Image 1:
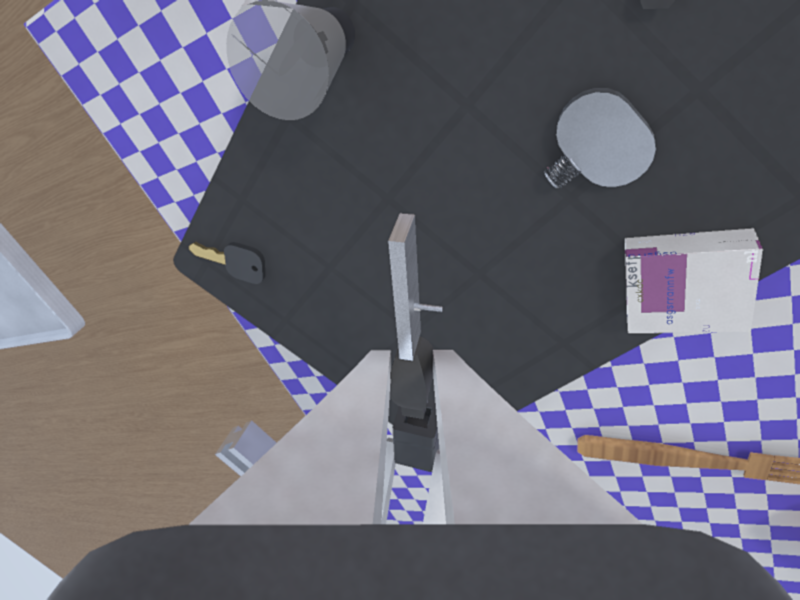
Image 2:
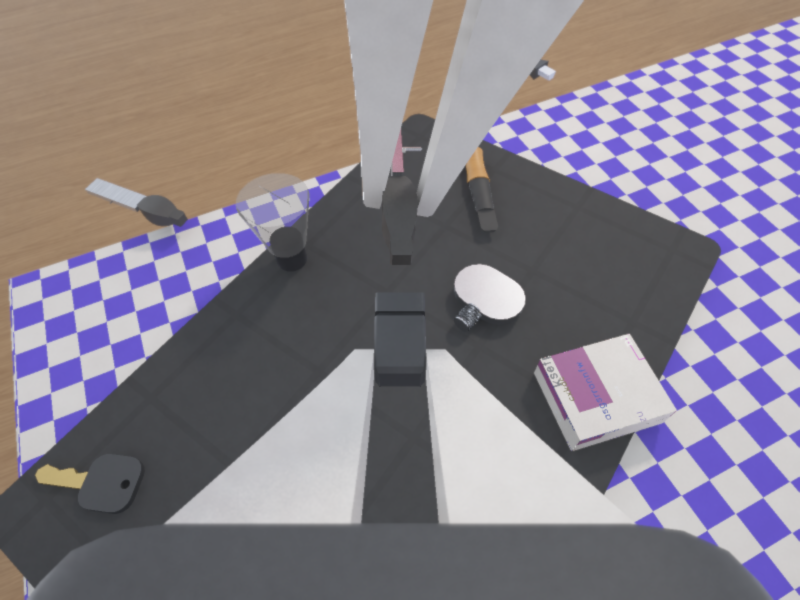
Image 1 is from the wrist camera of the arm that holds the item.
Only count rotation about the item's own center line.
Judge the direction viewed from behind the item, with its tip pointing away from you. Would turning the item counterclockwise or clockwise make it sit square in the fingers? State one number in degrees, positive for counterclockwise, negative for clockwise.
13.0
